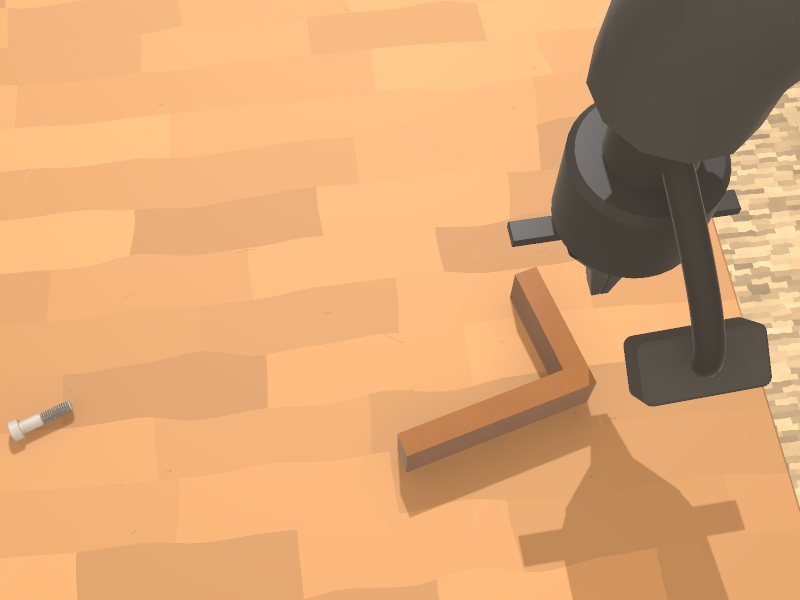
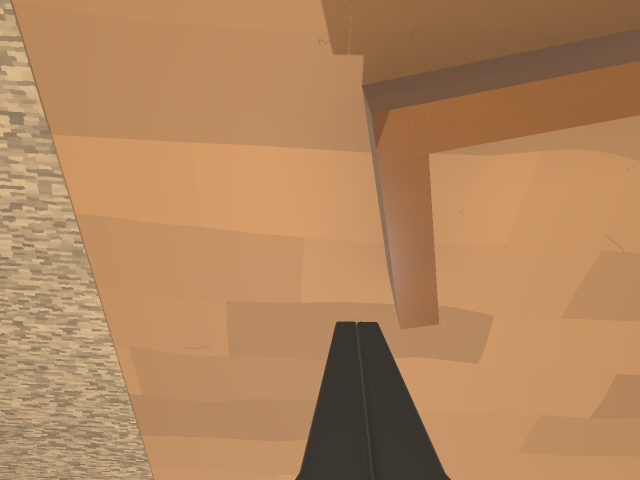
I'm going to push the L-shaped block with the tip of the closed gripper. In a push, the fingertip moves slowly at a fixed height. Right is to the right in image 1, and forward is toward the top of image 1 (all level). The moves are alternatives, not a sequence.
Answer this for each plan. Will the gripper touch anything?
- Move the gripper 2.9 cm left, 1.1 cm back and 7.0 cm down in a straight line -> Yes.
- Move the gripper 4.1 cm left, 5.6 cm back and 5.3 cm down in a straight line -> Yes.
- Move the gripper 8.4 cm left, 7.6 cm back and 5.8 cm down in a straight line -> Yes.
